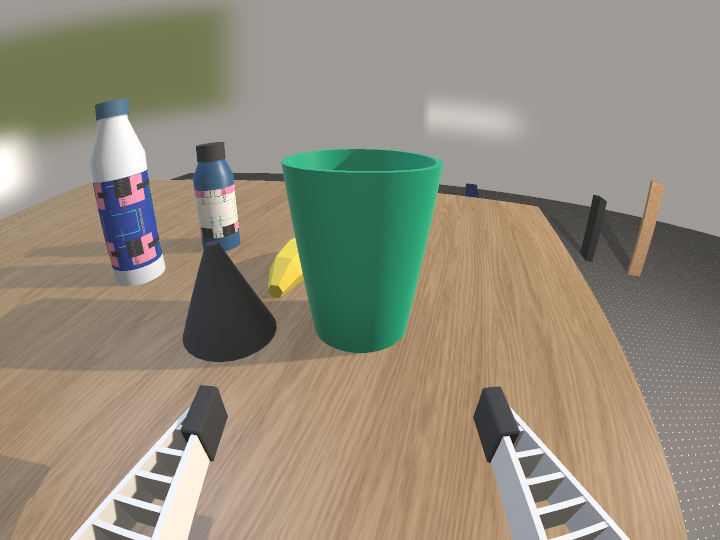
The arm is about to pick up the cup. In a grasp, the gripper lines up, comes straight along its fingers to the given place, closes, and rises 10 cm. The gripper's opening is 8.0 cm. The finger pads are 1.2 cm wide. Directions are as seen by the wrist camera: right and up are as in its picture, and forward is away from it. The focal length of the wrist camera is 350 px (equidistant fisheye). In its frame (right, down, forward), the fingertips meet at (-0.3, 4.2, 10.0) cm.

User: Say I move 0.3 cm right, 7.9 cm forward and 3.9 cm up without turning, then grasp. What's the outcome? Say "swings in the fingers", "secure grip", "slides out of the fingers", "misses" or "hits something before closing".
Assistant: slides out of the fingers

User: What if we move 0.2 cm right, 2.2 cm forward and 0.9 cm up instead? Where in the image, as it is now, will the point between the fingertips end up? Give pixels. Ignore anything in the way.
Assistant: (357, 362)

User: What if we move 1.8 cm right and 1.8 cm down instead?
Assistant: (407, 456)

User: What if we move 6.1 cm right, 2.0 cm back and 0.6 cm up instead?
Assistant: (568, 399)

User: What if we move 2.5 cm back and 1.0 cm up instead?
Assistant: (346, 408)
